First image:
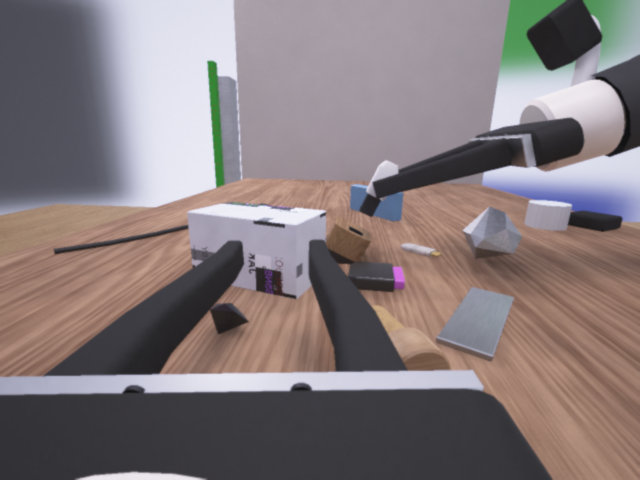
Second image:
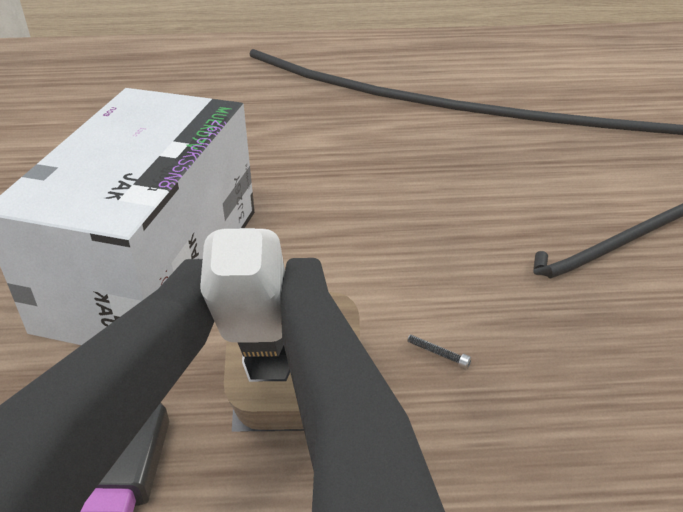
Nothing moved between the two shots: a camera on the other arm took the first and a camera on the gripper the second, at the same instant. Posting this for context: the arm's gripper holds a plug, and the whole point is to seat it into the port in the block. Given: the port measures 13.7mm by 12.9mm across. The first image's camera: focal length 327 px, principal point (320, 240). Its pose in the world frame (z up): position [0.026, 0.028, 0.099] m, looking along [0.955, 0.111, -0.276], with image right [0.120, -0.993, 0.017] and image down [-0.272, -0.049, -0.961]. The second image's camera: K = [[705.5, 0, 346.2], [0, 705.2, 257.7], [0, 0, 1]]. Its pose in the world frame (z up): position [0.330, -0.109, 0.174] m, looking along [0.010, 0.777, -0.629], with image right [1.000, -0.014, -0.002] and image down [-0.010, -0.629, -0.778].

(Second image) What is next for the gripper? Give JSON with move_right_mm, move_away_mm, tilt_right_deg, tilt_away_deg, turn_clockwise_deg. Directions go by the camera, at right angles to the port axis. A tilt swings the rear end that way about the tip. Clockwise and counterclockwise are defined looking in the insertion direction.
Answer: {"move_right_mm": 0.0, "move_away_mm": -0.1, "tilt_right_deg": 0, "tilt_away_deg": 0, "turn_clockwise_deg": 0}
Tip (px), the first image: (365, 213)
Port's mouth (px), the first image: (355, 231)
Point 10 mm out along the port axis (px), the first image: (361, 221)
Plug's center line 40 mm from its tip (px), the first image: (387, 171)
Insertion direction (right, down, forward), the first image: [-0.43, 0.85, 0.30]
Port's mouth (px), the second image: (268, 357)
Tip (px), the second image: (262, 334)
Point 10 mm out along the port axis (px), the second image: (265, 345)
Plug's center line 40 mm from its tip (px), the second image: (241, 267)
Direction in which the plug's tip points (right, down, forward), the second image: [0.00, 0.45, 0.89]
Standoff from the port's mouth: 18 mm
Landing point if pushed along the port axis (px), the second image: (268, 356)
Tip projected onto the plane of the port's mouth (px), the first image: (355, 231)
